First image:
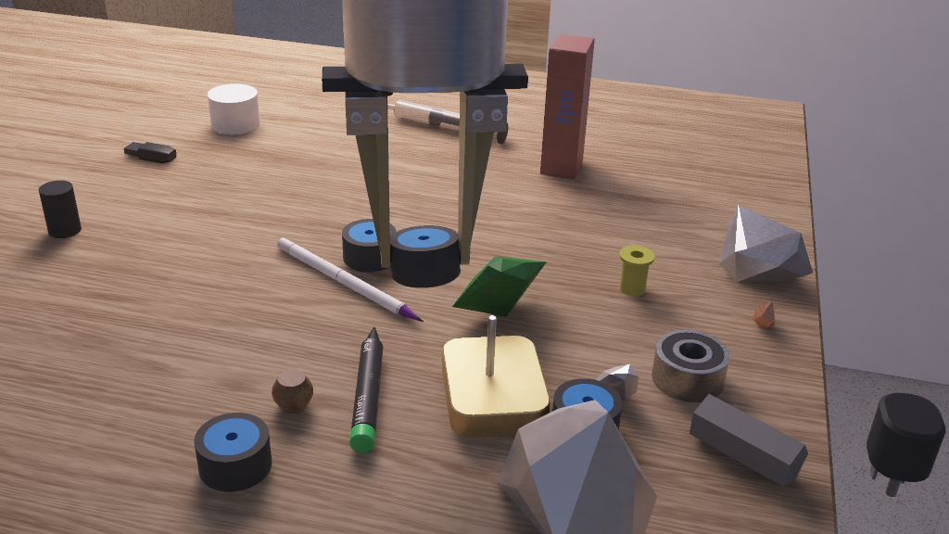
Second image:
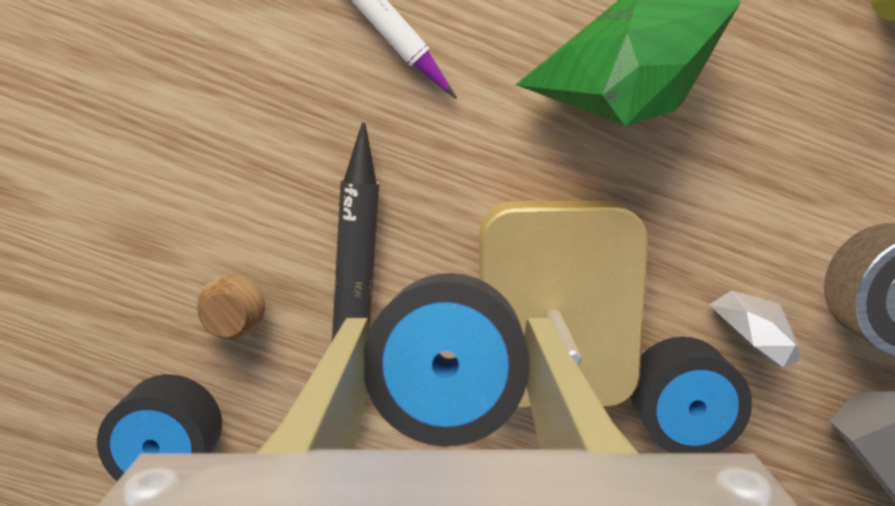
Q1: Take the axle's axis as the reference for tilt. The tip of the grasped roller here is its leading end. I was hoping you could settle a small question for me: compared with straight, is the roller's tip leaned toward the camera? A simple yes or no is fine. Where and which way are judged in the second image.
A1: No
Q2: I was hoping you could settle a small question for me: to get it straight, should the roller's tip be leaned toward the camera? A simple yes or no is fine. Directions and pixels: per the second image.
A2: Yes
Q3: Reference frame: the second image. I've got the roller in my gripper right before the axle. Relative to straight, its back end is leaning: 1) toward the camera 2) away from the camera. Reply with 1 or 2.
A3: 1
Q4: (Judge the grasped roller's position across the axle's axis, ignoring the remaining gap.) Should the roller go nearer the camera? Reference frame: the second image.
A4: No
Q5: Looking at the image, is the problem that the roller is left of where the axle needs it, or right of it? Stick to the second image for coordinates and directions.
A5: It's left of it.
